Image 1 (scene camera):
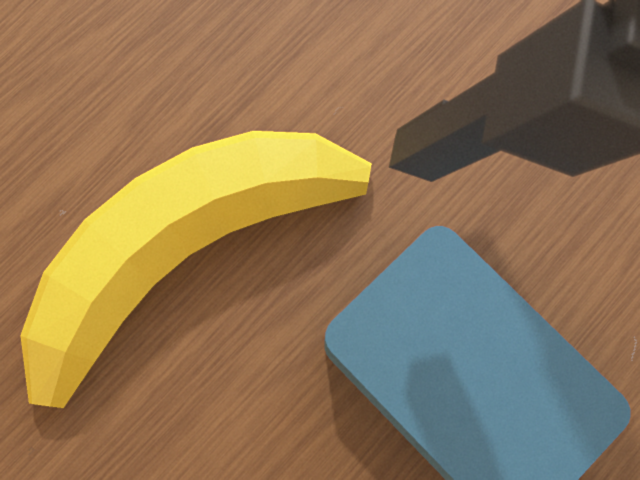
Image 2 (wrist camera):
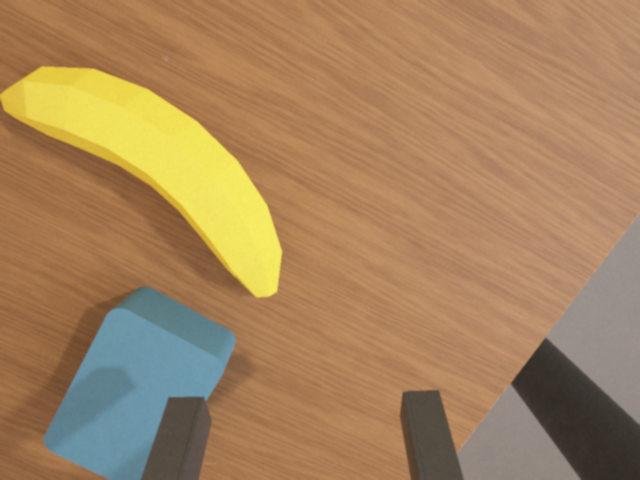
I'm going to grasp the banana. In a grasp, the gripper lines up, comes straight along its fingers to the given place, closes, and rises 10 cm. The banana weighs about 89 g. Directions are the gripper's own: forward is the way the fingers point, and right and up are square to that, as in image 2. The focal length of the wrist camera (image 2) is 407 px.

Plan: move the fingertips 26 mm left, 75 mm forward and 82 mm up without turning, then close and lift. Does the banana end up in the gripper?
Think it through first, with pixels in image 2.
Open fingertips: (140, 97) and (312, 90)
Their height above the table: 36 mm
Way in: clear.
Between the pads: nothing. They close 10 mm to the side of it.
Answer: No

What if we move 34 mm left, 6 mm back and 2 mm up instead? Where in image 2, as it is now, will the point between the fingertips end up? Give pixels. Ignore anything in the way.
(195, 422)

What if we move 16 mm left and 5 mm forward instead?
(259, 394)

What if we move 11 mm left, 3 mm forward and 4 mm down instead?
(272, 405)

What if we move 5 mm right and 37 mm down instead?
(323, 462)

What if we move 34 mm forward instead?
(306, 328)

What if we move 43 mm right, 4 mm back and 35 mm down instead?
(426, 467)

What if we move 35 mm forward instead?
(306, 327)
